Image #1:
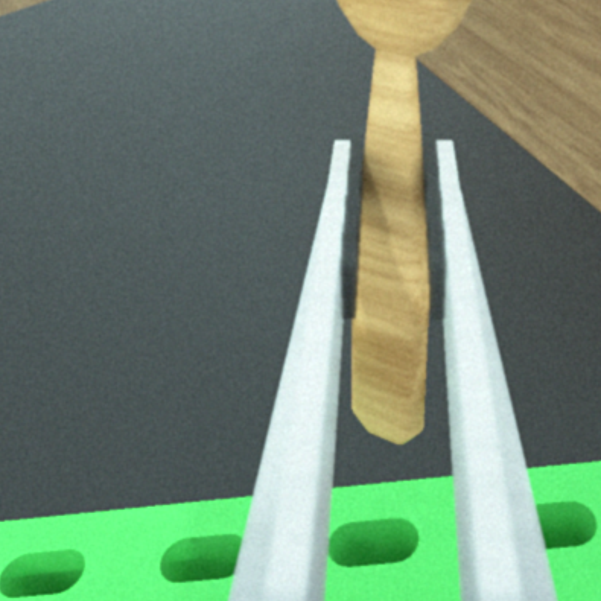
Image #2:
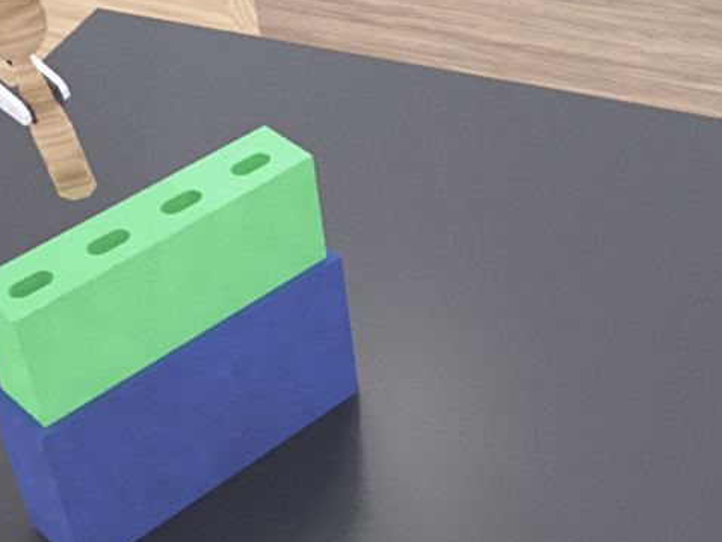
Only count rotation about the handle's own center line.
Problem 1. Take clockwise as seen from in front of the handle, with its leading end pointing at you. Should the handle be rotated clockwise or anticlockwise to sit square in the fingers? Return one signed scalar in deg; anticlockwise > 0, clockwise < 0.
-29

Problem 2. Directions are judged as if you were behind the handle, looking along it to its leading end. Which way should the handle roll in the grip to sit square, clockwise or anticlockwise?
Anticlockwise

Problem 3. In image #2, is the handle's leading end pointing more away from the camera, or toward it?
Away
